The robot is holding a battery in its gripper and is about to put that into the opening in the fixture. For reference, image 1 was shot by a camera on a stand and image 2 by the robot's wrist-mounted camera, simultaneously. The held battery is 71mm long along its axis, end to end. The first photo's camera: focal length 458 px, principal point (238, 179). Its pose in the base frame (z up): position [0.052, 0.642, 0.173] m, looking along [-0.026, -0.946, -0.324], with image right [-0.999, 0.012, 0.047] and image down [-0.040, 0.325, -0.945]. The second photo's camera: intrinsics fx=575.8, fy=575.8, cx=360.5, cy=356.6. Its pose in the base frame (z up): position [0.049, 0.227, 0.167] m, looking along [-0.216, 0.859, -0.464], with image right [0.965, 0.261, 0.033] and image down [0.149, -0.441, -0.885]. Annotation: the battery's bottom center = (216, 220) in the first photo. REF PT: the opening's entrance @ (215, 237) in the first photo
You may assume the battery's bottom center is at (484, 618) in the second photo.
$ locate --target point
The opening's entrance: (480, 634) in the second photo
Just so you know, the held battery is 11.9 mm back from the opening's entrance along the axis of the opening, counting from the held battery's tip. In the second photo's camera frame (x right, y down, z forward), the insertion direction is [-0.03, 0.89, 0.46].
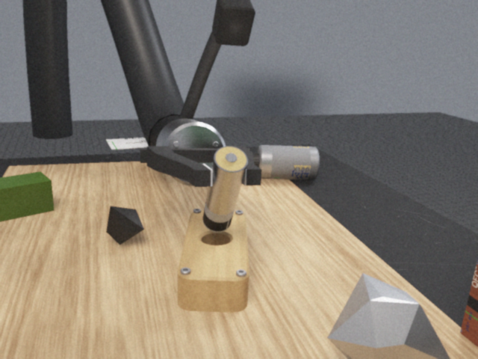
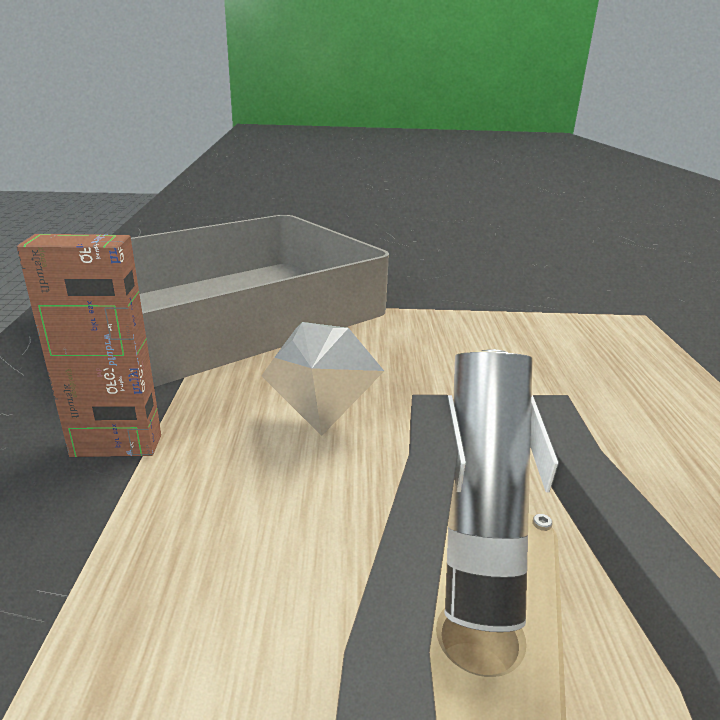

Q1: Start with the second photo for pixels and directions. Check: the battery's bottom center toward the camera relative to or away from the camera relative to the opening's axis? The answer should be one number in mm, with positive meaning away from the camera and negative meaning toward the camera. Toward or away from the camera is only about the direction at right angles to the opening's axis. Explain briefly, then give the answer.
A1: The second photo: bottom at (484, 618), opening at (480, 634)
The first photo: bottom at (216, 220), opening at (215, 237)
Let g be the gap along the axis, d the offset away from the second photo's camera, and s the offset to the right in the second photo
s ≈ 0.2 mm
In the second photo it looks 4.1 mm out along the axis: 0.62 g + 0.78 d = 4.1
In the first photo it looks 12.6 mm out along the axis: 0.9 g - 0.44 d + 0.05 s = 12.6
Solving: g = 11.9 mm, d = -4.2 mm
So: -4.2
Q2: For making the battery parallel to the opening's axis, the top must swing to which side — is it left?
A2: No
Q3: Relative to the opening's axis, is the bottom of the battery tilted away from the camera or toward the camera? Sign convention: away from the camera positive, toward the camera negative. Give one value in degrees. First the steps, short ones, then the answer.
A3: If it were straight, the battery would be seen about 40° from end-on
It's seen about 73° from end-on
Its top leans 73 - 40 = 33° away from the camera, so its bottom points toward the camera
So: -33
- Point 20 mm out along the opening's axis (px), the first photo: (216, 212)
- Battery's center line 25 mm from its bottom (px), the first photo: (221, 200)
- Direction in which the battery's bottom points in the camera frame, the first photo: [-0.16, 0.60, 0.78]
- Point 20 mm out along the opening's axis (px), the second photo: (490, 584)
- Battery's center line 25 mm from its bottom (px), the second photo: (487, 521)
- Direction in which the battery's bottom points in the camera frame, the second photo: [-0.06, 0.99, -0.11]
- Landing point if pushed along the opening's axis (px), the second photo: (478, 647)
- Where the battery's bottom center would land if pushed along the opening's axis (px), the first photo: (216, 235)
